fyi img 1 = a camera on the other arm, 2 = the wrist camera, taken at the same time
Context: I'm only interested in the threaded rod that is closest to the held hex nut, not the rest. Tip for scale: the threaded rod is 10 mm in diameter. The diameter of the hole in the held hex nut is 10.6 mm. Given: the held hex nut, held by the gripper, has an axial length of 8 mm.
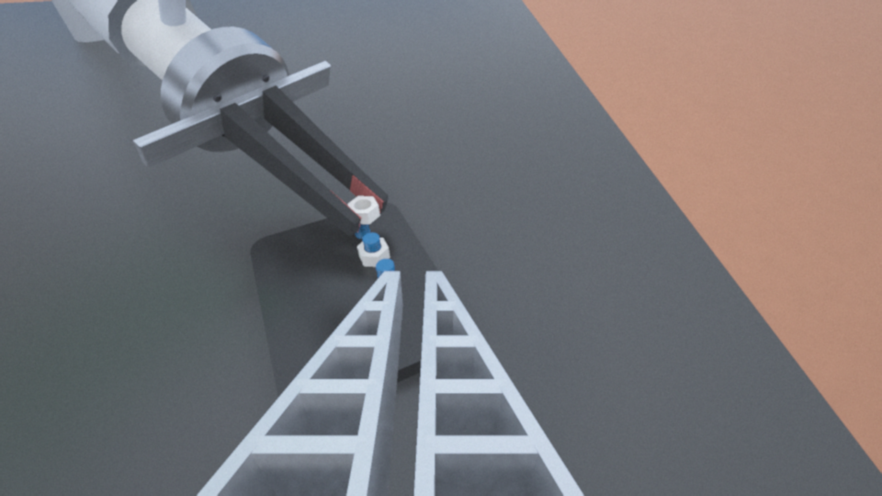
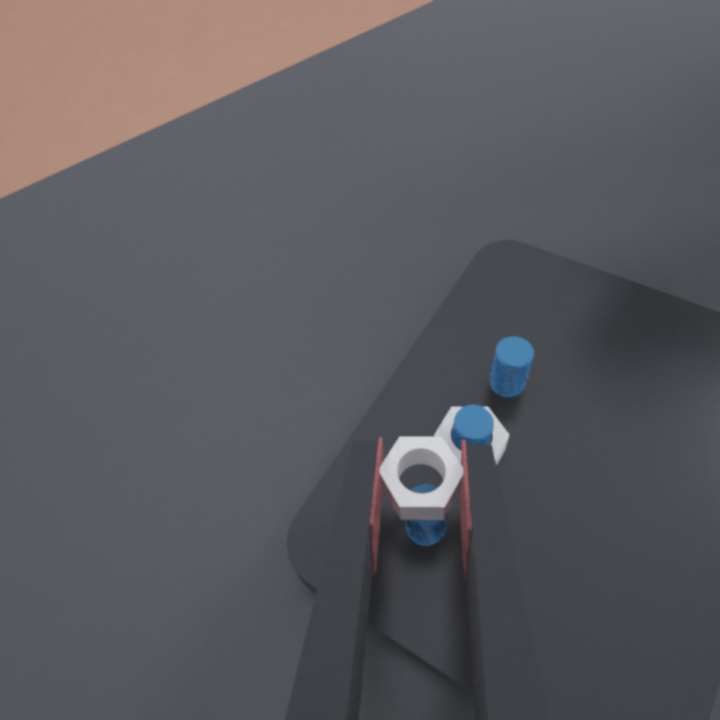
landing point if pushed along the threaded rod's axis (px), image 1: (365, 215)
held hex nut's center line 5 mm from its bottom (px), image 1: (363, 209)
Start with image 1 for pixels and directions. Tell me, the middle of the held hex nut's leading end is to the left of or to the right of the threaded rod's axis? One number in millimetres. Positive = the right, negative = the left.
3.5
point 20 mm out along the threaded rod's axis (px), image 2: (428, 466)
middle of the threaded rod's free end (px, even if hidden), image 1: (358, 214)
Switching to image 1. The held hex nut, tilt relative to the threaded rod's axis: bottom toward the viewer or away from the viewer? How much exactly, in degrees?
0 degrees
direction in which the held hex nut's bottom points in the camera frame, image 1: [0.03, 0.72, 0.69]
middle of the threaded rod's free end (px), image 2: (426, 503)
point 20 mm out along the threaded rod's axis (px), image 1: (353, 187)
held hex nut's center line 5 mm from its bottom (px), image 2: (421, 476)
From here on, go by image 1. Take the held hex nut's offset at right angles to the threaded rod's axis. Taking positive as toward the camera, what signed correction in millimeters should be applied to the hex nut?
-2.4 mm
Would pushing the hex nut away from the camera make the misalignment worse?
No
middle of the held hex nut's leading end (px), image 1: (364, 215)
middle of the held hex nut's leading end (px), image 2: (421, 485)
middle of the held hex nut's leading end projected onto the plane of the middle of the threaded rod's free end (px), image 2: (421, 485)
